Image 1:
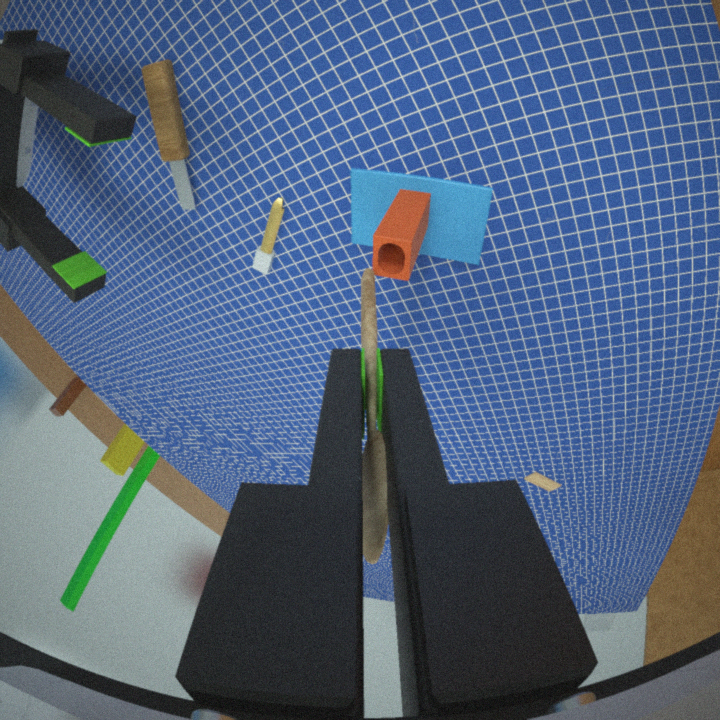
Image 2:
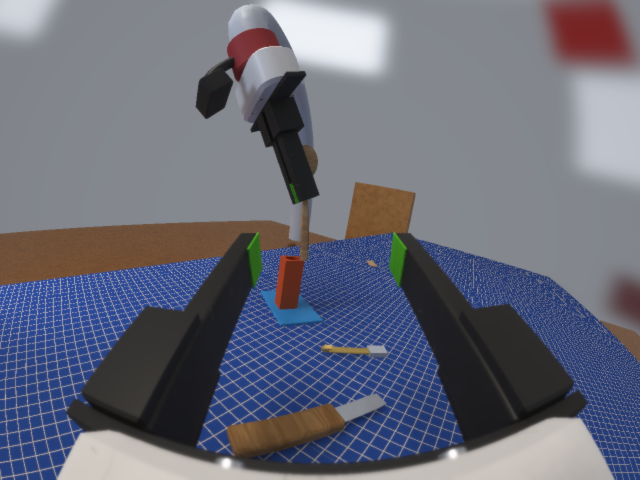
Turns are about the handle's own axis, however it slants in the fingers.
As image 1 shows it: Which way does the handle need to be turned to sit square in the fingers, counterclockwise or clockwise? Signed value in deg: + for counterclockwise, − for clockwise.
14
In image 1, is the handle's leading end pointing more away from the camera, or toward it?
away
